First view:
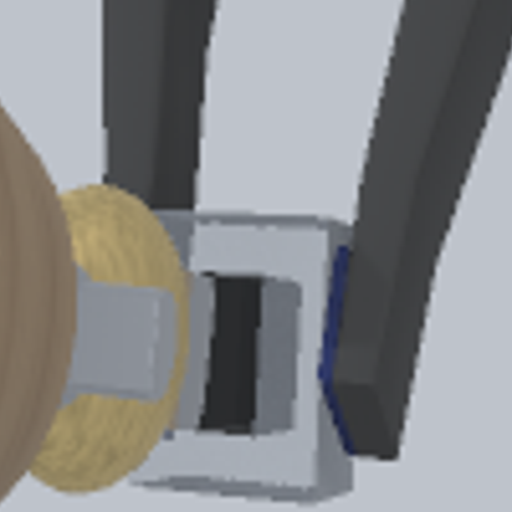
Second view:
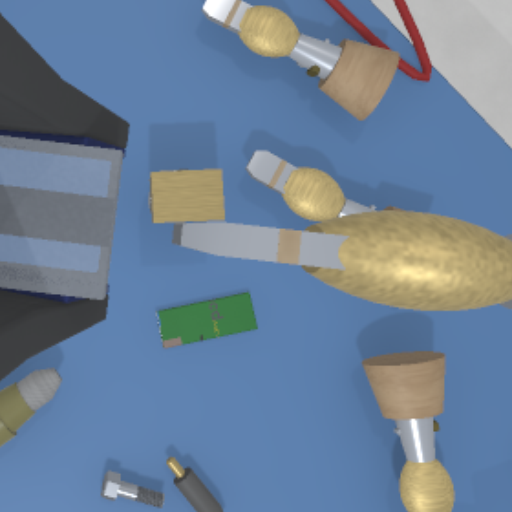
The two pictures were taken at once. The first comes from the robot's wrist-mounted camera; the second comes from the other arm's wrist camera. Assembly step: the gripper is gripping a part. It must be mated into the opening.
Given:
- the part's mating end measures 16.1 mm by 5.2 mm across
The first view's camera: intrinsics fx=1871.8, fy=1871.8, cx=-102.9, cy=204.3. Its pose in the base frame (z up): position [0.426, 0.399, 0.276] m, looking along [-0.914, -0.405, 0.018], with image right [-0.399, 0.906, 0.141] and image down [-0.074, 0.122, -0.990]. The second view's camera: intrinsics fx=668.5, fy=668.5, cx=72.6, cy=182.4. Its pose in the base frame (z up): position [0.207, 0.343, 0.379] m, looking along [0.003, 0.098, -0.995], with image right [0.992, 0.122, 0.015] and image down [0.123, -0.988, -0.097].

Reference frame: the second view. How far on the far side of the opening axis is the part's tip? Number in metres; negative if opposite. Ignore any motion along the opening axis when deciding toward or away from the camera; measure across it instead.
0.0000
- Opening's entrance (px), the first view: [226, 353]
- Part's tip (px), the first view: [193, 352]
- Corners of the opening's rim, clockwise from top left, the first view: [198, 271], [262, 275], [253, 436], [189, 431]
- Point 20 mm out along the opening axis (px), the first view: [180, 352]
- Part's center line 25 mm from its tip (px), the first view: [131, 344]
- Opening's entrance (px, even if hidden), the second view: [108, 220]
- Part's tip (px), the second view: [177, 234]
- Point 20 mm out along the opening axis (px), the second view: [228, 235]
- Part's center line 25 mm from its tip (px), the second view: [328, 250]
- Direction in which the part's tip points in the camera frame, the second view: [-0.99, -0.11, 0.03]
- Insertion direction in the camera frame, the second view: [-0.99, -0.12, 0.00]
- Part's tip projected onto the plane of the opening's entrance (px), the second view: [108, 225]
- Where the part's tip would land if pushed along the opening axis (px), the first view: [219, 353]

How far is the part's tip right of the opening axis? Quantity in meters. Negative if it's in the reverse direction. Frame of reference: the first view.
-0.0008

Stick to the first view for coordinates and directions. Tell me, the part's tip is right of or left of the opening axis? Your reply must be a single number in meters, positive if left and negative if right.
+0.0008
